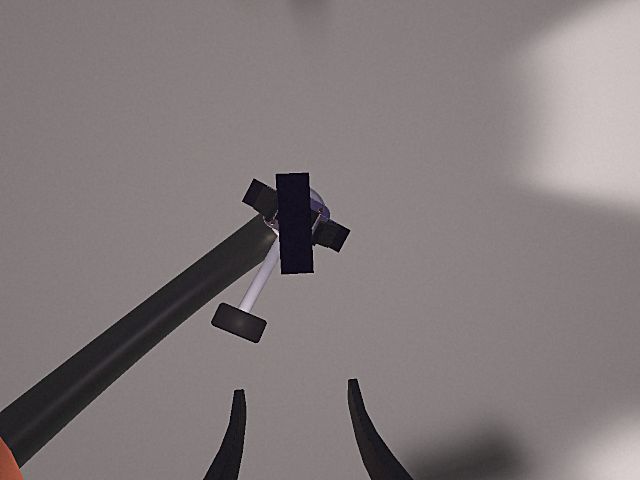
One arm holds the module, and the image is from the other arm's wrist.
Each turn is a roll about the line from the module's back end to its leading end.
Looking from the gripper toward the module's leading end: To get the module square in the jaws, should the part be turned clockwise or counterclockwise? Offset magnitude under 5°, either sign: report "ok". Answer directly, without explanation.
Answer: counterclockwise
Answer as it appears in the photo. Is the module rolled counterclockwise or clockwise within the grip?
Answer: counterclockwise
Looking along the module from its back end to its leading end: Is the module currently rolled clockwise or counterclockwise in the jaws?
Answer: clockwise
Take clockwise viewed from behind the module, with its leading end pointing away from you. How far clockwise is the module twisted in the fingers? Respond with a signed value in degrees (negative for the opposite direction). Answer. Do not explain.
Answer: 31
